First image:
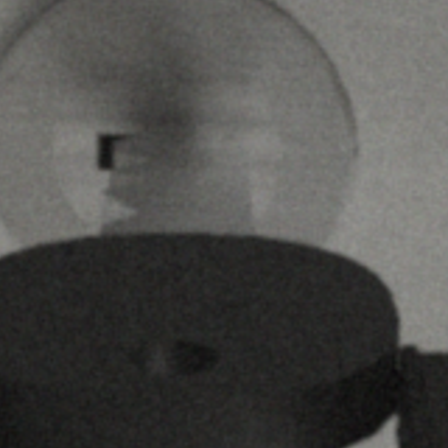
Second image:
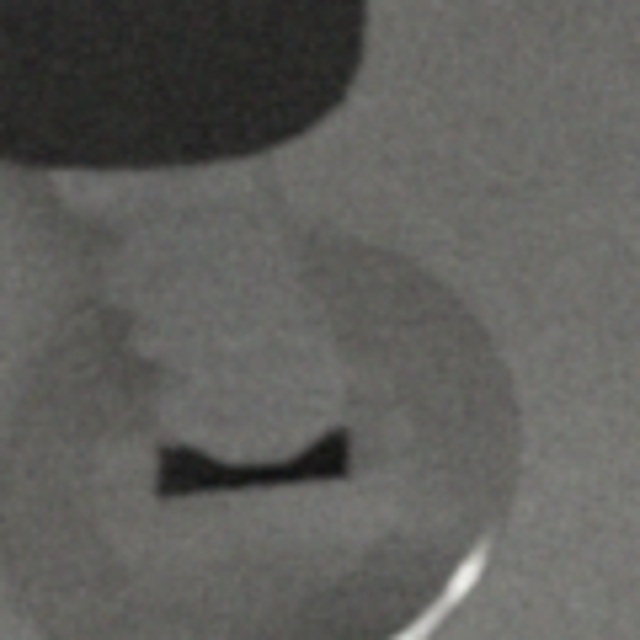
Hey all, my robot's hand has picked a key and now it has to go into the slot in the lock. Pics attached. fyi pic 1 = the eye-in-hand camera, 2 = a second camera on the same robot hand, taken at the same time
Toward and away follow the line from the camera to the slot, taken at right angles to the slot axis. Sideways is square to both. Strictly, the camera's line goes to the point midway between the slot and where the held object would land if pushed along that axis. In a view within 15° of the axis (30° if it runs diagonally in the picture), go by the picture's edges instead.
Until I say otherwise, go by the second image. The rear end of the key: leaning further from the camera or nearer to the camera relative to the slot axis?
further
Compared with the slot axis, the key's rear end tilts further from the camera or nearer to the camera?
further
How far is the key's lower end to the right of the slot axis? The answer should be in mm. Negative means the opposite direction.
1
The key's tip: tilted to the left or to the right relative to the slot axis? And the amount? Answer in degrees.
10° left
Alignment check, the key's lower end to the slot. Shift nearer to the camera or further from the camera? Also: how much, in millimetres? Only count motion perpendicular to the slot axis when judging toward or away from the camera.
0 mm
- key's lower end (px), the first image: [173, 146]
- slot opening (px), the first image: [166, 154]
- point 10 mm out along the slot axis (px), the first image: [150, 230]
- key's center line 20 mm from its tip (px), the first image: [173, 251]
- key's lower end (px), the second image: [260, 442]
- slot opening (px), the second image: [253, 463]
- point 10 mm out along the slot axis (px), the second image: [180, 370]
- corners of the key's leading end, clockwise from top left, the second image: [234, 423], [291, 420], [287, 461], [230, 464]
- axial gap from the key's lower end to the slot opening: 0 mm
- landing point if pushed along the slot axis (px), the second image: [264, 446]
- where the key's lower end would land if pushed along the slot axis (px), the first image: [174, 143]
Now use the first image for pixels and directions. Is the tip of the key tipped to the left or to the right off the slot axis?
left
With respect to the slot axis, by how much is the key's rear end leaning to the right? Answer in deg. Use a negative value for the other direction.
3
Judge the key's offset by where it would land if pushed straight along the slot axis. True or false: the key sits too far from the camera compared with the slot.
False
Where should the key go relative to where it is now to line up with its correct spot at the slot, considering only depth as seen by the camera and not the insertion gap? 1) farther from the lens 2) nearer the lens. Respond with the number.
1
